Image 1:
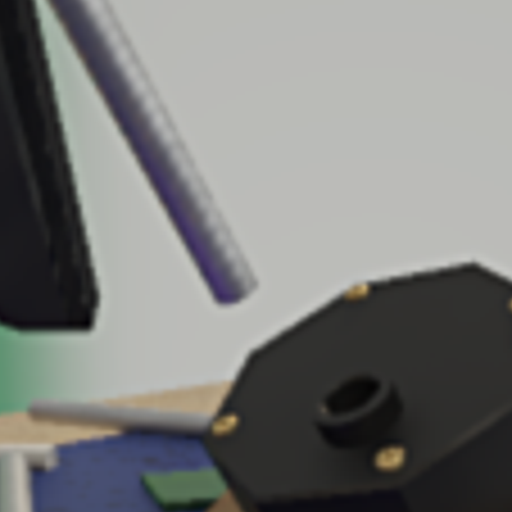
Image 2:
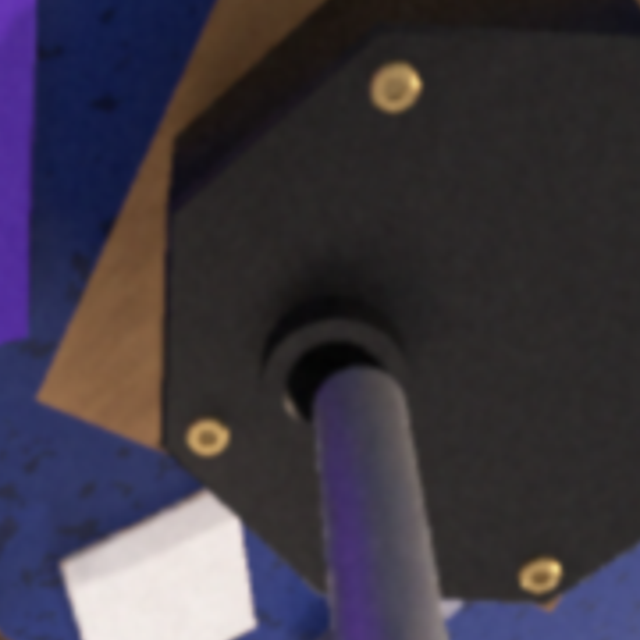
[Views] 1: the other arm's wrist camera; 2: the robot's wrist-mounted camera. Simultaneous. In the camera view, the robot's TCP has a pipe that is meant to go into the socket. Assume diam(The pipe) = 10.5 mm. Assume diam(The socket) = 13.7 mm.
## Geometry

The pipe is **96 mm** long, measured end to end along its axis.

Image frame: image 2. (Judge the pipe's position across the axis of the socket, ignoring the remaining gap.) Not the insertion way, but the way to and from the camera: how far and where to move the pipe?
14.2 mm farther from the camera
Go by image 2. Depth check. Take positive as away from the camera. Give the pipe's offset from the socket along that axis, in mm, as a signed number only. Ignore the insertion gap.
-14.2
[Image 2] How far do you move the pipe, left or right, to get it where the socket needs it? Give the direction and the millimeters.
2.6 mm left
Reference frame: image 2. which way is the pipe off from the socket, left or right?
right
